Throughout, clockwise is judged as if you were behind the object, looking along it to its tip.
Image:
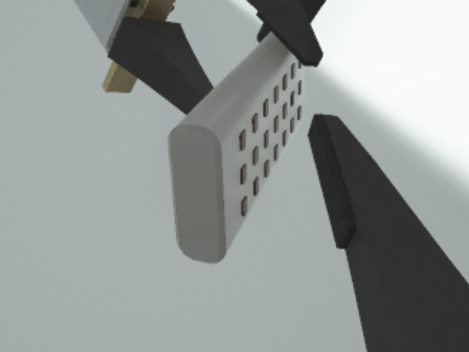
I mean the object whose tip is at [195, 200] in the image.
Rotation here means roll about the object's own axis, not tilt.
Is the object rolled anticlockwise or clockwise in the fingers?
clockwise
